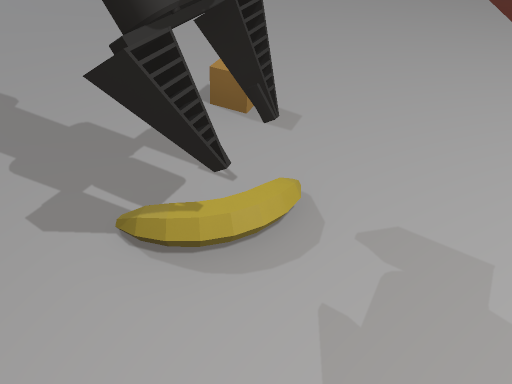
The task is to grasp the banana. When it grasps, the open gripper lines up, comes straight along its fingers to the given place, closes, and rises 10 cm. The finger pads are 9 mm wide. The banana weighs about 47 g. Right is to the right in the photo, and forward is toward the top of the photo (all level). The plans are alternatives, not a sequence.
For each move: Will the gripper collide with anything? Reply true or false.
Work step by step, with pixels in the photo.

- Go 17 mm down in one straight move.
Path of the gripper's tip: (249, 141) to (248, 165)
Height above the table: 57 mm to 40 mm
Nothing is in the way.
Answer: false

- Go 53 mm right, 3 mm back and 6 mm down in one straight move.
Path of the gripper's tip: (249, 141) to (338, 156)
Height above the table: 57 mm to 51 mm
Nothing is in the way.
Answer: false

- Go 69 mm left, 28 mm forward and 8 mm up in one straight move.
Path of the gripper's tip: (249, 141) to (136, 101)
Height above the table: 57 mm to 65 mm
Nothing is in the way.
Answer: false
